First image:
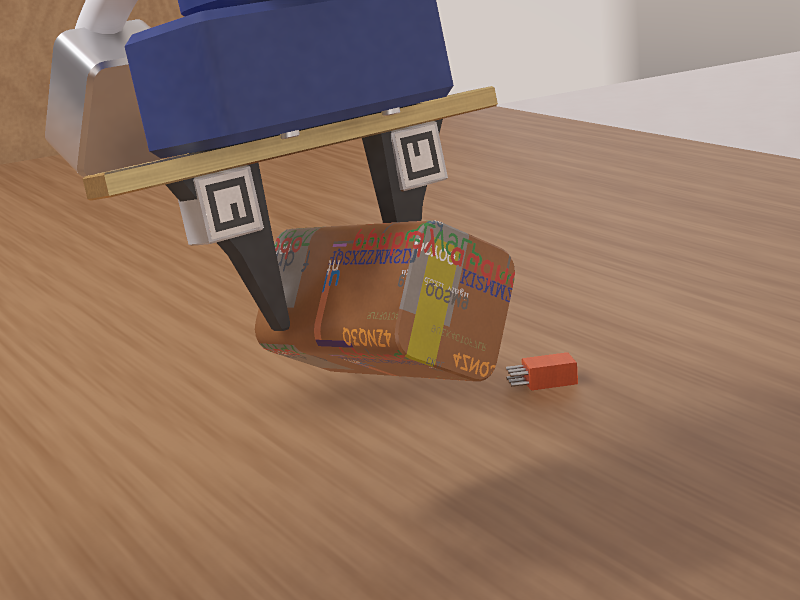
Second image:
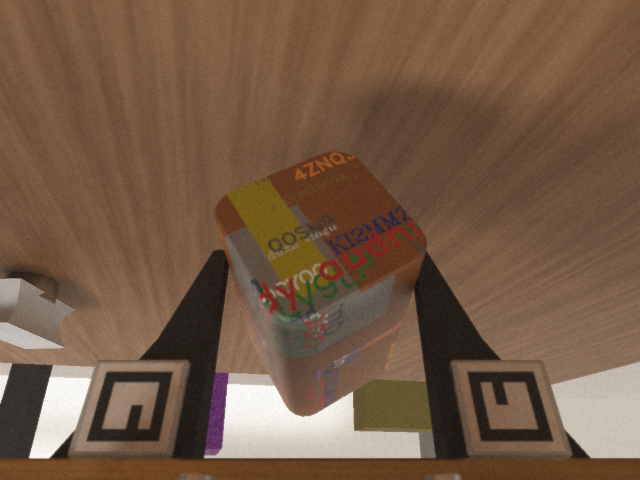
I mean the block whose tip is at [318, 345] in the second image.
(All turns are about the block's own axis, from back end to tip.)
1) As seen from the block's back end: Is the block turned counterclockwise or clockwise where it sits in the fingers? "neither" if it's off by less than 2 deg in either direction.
Counterclockwise
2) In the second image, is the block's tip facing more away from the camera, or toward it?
Away
